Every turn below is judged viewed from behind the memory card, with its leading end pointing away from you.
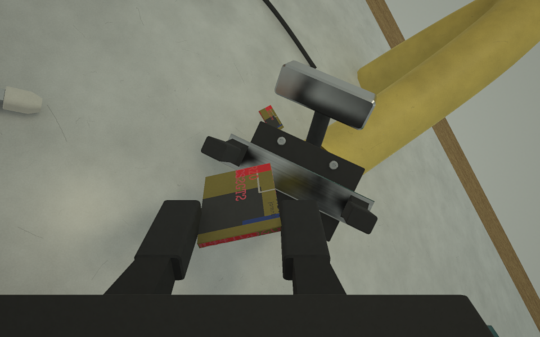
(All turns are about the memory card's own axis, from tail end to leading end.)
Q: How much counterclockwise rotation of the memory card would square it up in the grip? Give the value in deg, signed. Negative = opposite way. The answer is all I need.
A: -11.0
